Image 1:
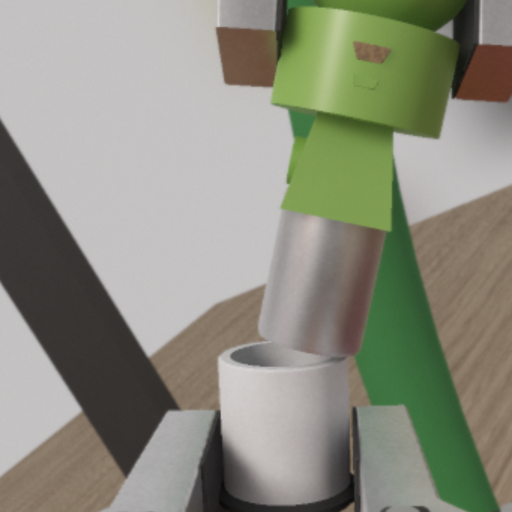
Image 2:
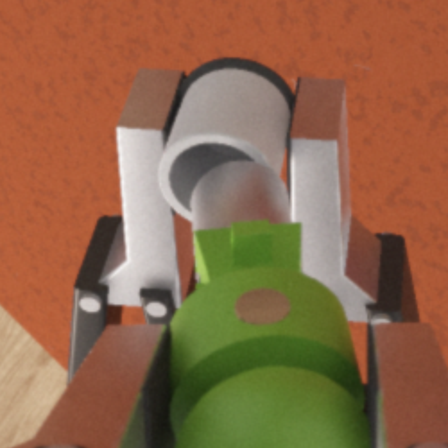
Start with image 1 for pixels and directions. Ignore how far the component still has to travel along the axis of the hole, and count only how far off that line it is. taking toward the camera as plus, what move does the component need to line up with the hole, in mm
-1.9 mm

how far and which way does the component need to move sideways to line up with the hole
4.5 mm left

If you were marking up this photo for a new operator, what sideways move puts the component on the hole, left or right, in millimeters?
Left, 4.5 mm

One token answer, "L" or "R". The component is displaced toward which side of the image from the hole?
R

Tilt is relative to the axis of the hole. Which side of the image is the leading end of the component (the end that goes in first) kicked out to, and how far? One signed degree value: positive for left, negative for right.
13°

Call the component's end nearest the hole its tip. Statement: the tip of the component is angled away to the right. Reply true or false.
false

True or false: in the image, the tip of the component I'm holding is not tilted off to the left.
False
